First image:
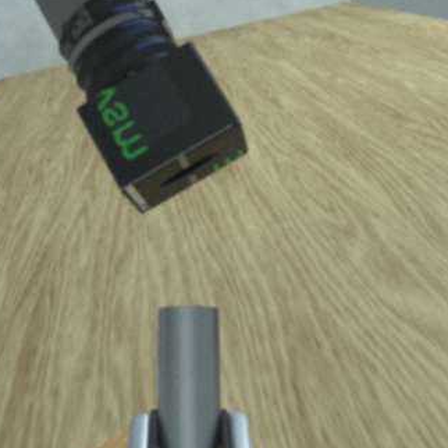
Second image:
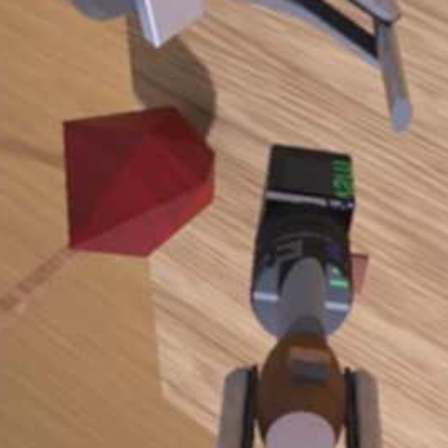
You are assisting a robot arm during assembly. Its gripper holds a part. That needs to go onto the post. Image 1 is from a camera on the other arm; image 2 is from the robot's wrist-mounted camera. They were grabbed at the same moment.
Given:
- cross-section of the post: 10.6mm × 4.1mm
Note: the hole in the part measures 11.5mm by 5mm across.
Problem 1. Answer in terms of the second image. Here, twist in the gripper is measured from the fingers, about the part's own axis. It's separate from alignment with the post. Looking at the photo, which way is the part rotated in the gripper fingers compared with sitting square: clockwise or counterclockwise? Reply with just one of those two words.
clockwise
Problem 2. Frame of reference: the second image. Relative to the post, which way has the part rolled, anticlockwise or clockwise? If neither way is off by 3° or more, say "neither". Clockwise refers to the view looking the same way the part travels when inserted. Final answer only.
clockwise
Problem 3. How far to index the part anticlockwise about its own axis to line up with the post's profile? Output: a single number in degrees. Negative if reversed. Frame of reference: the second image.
12.2
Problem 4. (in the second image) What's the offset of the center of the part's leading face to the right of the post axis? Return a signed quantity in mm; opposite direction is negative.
-20
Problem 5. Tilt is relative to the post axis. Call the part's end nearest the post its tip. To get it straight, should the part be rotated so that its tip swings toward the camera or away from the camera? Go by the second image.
Toward the camera
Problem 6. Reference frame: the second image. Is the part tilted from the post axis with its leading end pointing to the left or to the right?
right
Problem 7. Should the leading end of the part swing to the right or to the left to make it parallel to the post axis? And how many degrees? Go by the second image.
1.9° left
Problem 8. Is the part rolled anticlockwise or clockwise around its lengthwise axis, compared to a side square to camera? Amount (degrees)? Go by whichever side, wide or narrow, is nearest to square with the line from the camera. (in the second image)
8.6° clockwise
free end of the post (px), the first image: (188, 309)
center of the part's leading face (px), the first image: (188, 171)
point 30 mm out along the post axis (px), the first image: (188, 154)
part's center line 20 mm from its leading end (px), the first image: (130, 70)
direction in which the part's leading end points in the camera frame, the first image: [0.47, 0.84, -0.25]
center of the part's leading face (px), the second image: (302, 199)
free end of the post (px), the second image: (401, 116)
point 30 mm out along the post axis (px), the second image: (430, 257)
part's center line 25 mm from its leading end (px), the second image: (301, 280)
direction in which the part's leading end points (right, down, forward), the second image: [0.00, -0.46, 0.89]
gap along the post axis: 16 mm
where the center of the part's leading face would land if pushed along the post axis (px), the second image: (293, 126)
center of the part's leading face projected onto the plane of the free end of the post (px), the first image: (189, 267)
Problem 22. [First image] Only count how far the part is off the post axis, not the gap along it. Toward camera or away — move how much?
20 mm away from the camera.
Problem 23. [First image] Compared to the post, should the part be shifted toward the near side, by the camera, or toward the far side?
Toward the far side, 20 mm.
